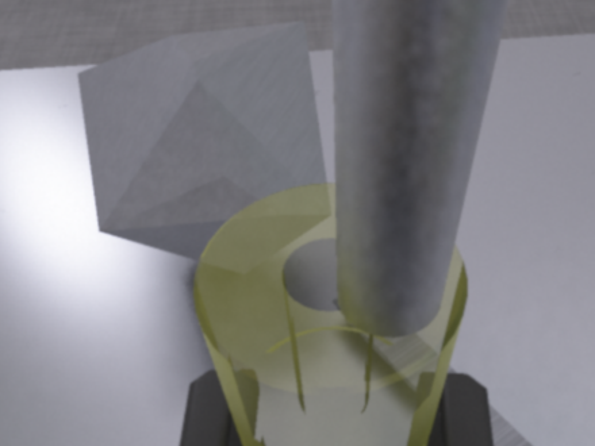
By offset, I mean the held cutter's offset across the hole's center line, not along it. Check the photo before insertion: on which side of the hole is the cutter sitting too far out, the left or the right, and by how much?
The right, 4.0 mm
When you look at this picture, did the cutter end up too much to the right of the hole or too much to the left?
right
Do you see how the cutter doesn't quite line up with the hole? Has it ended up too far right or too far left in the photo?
It's ended up too far right.
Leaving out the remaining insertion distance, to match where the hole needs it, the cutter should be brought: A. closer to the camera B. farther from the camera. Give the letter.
B
